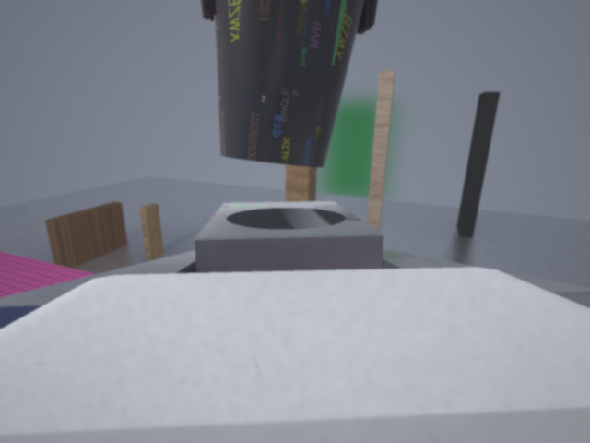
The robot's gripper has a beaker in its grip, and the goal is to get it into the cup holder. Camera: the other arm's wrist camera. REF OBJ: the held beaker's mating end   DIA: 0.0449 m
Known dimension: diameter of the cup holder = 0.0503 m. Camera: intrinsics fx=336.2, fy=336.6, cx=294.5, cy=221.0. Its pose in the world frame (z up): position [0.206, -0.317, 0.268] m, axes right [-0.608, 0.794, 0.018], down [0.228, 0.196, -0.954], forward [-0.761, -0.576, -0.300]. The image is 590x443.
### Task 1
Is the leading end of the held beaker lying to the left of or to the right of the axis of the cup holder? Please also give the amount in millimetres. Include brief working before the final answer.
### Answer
Tip at (273, 161), cup holder at (286, 216)
Gap along the axis ≈ 23.1 mm
Pushed straight in, it lands at (273, 213)
Its miss has a component of 12.4 px left
Scale that way ≈ 2.29 px/mm
Offset = 12.4 / 2.29 = 5.4 mm
Answer: 5.4 mm left

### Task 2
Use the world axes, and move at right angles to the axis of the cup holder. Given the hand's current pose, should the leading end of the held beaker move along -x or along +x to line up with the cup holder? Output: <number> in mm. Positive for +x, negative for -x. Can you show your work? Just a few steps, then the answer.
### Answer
Move right ≈ 5.4 mm, along [-0.64, 0.77, 0.01]
Move to the far side ≈ -7.7 mm, along [-0.76, -0.64, -0.11]
x: 5.4 × -0.64 + -7.7 × -0.76 = 2.4 mm
Answer: +2.4

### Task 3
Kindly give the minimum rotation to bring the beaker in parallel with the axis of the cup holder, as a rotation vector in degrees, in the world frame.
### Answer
[5, 4, 1]

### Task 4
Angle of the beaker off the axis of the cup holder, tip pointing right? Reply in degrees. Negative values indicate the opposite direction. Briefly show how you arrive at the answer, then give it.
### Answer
Tip at (273, 161)
50 mm back along its center line: (285, 36)
If it were straight, that would be at (271, 35)
The difference has a component of 14.0 px right
At about 2.47 px/mm, that's 14.0 / 2.47 = 5.7 mm
Its rear end leans asin(5.7 / 50) = 7° that way, so its tip points left
Answer: -7

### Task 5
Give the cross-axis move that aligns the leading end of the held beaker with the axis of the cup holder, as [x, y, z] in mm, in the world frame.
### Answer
[2.4, 9.1, 0.9]

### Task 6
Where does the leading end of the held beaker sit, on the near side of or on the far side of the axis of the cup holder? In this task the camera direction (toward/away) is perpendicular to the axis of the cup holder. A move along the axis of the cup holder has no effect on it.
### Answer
far side

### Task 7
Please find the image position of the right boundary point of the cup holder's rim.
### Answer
(344, 216)

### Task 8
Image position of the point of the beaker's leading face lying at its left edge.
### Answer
(221, 155)

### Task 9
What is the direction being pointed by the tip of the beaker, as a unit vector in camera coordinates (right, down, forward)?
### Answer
[-0.11, 0.97, 0.20]

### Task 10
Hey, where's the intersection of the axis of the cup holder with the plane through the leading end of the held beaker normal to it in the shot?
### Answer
(285, 161)
